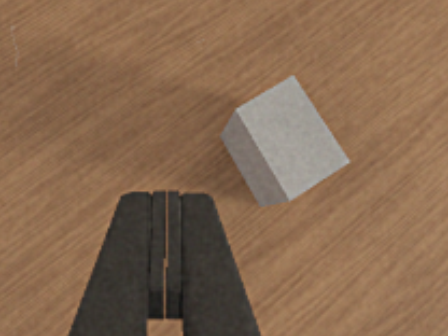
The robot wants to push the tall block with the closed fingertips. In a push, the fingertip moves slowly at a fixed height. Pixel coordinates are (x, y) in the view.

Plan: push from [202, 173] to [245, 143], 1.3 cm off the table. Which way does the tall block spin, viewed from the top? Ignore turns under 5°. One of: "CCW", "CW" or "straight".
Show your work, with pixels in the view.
In the view, it goes mostly right.
The center of mass is at [275, 147]. Projected to the push's height, it's at [267, 152].
The push's line passes above the center of mass.
Pushing right, above the center of mass, turns it clockwise.
Answer: CW
